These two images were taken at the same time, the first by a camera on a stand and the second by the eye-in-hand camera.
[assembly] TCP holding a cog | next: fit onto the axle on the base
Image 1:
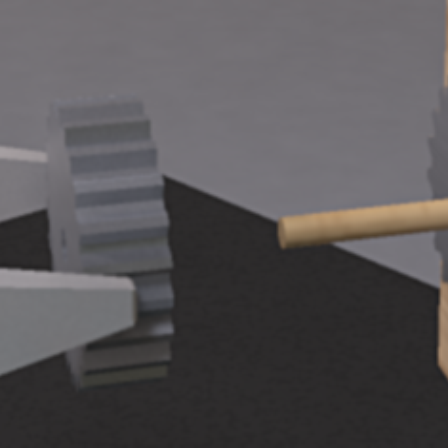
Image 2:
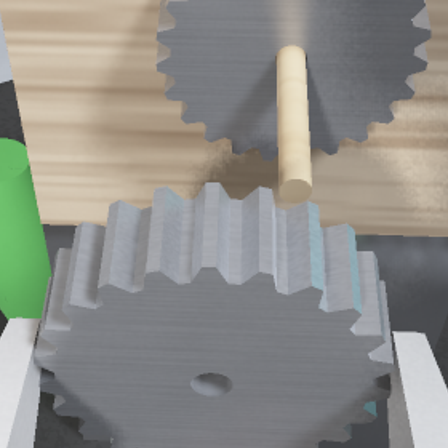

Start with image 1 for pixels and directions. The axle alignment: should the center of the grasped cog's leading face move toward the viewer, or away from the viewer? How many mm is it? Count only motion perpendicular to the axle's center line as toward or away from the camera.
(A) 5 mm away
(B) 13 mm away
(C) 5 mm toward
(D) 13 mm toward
D
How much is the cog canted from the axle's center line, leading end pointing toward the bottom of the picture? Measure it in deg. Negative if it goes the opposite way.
0.0
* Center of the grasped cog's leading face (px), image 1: (146, 236)
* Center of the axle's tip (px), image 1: (281, 233)
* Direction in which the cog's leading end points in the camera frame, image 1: [0.96, -0.07, 0.26]
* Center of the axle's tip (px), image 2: (295, 191)
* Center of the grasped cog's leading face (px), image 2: (215, 304)
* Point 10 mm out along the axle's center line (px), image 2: (297, 235)
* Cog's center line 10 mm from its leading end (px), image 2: (213, 357)
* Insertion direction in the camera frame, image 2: [0.06, -0.80, 0.60]
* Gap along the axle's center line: 22 mm
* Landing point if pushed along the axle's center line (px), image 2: (218, 203)
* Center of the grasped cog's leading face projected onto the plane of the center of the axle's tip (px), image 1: (265, 223)
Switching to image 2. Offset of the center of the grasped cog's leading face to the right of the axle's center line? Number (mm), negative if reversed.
-13
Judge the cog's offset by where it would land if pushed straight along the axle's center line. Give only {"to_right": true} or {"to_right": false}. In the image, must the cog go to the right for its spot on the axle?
{"to_right": true}
